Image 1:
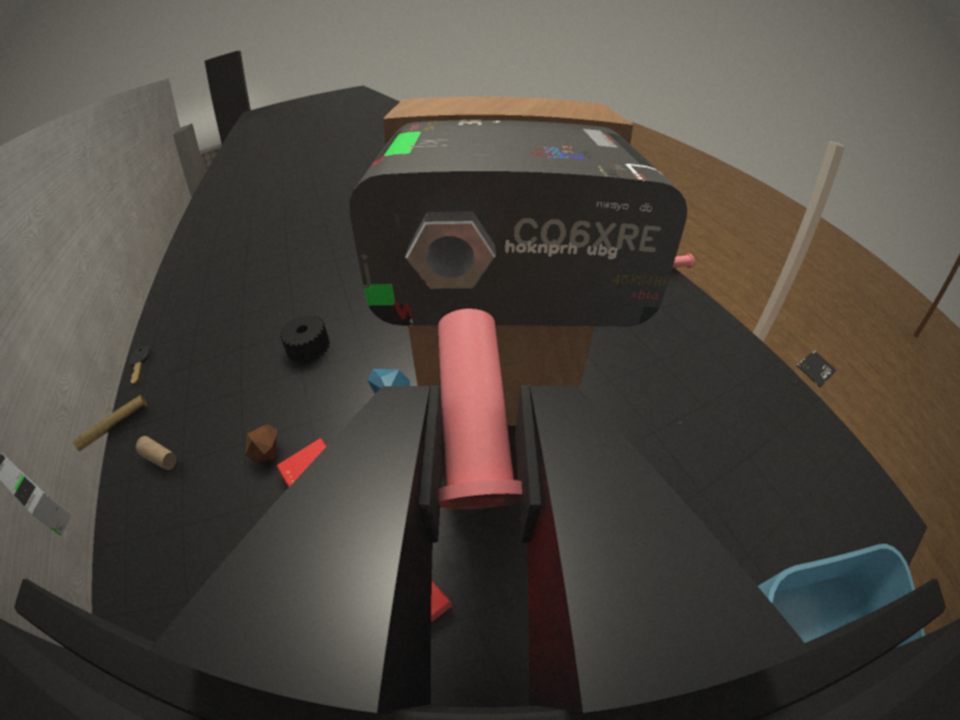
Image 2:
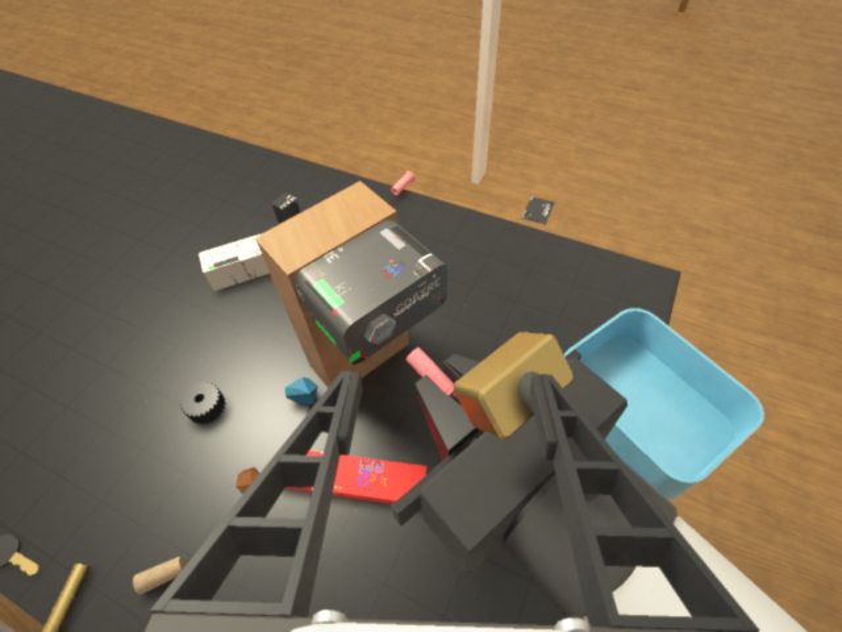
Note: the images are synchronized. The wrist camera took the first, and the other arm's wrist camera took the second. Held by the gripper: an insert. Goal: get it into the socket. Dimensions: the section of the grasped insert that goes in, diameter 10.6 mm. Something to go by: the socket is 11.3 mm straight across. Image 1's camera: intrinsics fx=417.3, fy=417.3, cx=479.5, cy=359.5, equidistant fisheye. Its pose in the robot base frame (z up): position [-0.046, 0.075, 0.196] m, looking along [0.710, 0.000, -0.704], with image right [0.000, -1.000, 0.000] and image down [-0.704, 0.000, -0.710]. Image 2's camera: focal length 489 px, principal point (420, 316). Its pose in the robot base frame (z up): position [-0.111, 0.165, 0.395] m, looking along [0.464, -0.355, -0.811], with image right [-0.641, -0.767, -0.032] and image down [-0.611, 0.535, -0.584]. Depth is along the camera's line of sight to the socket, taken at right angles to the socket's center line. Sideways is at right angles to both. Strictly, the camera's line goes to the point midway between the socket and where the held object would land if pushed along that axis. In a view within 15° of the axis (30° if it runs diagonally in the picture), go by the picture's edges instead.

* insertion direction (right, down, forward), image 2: [-0.64, -0.61, 0.46]
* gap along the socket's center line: 23 mm
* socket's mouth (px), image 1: (450, 257)
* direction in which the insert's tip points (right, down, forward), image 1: [-0.09, -0.88, 0.47]
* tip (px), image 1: (466, 325)
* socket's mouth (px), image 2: (383, 332)
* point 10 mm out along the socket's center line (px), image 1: (447, 281)
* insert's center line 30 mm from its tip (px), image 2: (447, 390)
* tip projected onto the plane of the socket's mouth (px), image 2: (389, 329)
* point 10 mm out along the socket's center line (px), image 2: (393, 342)
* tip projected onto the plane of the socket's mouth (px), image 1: (469, 261)
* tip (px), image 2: (412, 353)

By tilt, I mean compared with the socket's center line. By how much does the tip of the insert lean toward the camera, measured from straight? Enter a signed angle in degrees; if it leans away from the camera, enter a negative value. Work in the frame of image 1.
16°

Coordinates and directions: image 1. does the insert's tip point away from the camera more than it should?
no
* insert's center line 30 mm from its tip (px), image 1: (480, 486)

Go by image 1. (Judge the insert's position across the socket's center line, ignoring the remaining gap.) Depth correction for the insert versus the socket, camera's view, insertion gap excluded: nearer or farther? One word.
nearer

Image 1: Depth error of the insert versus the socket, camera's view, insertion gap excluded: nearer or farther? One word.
farther

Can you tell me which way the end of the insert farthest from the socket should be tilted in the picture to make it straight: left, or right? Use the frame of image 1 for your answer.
Left

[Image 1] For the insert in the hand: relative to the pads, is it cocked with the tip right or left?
left

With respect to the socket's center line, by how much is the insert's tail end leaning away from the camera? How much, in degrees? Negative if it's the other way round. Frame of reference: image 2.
+18

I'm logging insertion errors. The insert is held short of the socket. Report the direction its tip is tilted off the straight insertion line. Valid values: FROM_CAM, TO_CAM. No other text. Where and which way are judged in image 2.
TO_CAM
